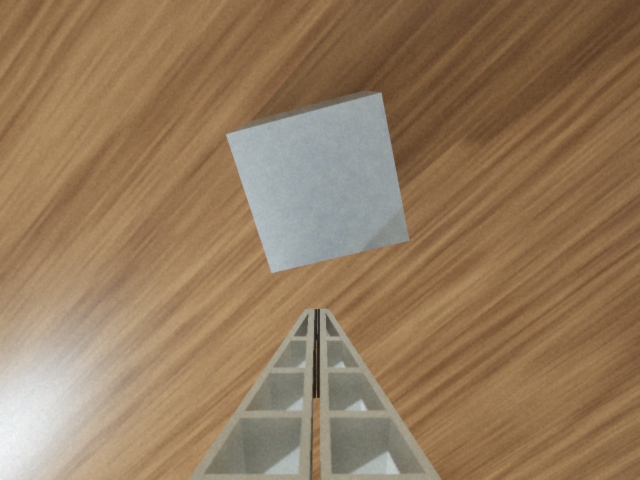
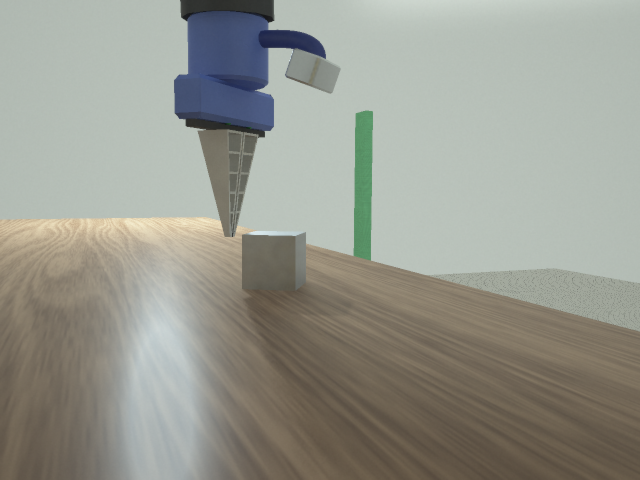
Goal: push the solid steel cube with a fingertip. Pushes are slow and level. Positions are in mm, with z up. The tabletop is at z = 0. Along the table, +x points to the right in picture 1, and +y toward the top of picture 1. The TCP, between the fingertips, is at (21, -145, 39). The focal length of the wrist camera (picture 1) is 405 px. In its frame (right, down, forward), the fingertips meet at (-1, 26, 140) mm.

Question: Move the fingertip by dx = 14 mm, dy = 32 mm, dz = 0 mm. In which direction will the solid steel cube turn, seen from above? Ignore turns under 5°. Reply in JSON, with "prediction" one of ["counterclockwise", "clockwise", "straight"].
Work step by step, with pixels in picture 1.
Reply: The push goes from (317, 315) to (360, 227).
In picture 1, it goes mostly up.
The center of mass is at (321, 174). Projected to the push's height, it's at (321, 186).
The push's line passes right of the center of mass.
Pushing up, right of the center of mass, turns it counterclockwise.
Answer: {"prediction": "counterclockwise"}
